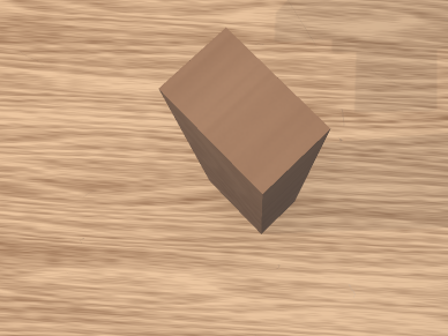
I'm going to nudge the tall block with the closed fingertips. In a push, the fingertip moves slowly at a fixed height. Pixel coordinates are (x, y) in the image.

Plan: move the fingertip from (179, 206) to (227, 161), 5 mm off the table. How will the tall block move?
It slides, and turns clockwise by about 30° (seen from above).
